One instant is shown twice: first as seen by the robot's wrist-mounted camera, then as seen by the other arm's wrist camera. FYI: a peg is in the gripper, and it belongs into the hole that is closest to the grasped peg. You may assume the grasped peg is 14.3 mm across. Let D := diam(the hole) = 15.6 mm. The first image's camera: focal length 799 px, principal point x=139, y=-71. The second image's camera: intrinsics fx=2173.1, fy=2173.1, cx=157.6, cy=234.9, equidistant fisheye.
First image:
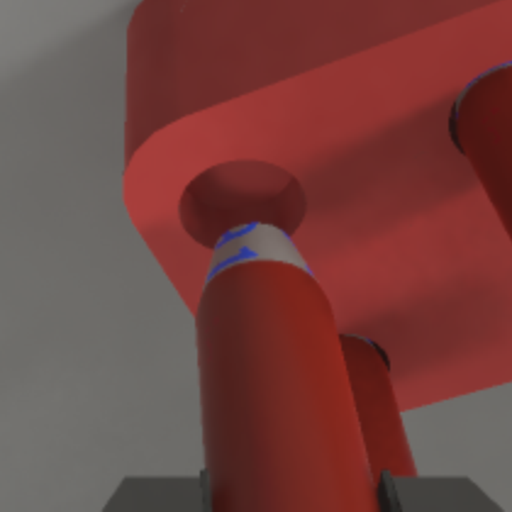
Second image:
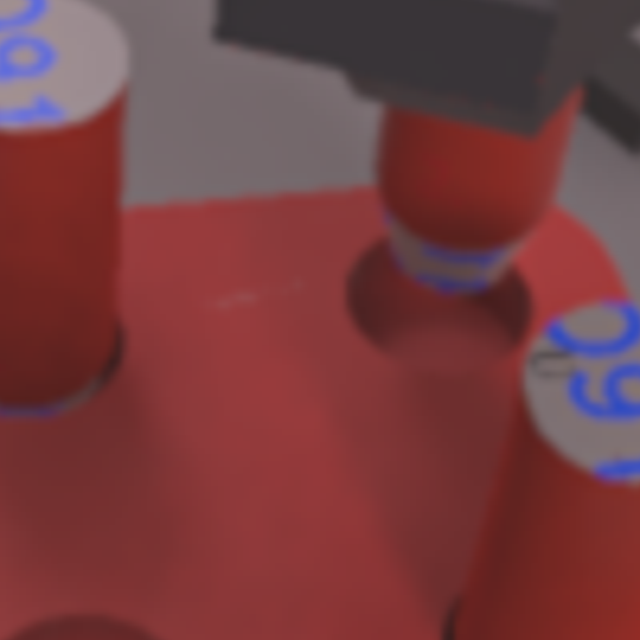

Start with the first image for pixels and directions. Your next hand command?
Shift the peg 0.001 m left. Then push it straight in.
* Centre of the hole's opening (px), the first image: x=242, y=208
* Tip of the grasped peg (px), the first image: x=253, y=252
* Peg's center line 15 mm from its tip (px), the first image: x=272, y=377
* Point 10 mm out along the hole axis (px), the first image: x=252, y=277
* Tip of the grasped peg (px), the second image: x=450, y=248
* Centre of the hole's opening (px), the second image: x=439, y=298
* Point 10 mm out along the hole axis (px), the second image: x=457, y=214
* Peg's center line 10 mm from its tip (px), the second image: x=468, y=158
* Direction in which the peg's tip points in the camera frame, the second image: [-0.04, 0.68, 0.73]
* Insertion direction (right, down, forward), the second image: [-0.04, 0.68, 0.74]
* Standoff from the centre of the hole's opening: 0.007 m
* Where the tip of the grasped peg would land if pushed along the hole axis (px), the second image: x=438, y=303
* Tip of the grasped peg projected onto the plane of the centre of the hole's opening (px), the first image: x=246, y=208
